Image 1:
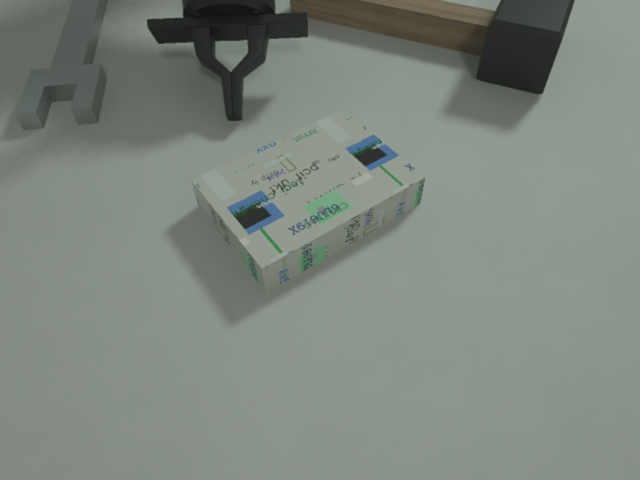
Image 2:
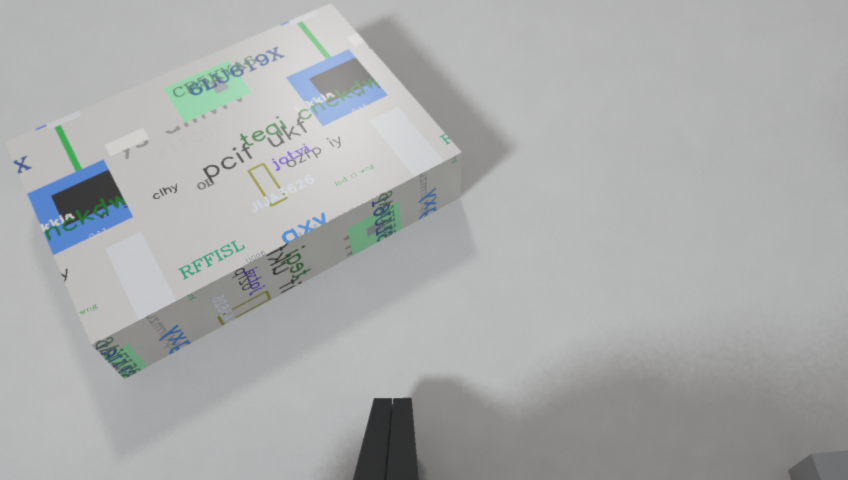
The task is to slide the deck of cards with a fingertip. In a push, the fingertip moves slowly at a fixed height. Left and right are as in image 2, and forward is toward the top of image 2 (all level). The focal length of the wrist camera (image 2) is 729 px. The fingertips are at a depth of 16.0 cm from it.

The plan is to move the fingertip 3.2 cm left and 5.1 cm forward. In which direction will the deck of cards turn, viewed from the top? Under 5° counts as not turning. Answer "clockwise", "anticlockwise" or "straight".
straight

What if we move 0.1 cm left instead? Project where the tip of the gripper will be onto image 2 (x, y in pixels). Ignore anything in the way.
(389, 422)
